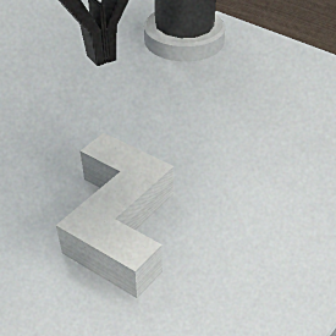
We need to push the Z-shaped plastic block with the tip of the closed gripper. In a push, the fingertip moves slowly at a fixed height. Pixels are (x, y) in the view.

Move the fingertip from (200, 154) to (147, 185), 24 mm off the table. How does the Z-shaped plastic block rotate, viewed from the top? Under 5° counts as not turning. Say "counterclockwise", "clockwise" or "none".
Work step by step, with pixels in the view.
In the view, it goes mostly left.
The center of mass is at (119, 208). Projected to the push's height, it's at (118, 200).
The push's line passes through the center of mass.
Pushing left, through the center of mass, slides it with almost no turn.
Answer: none
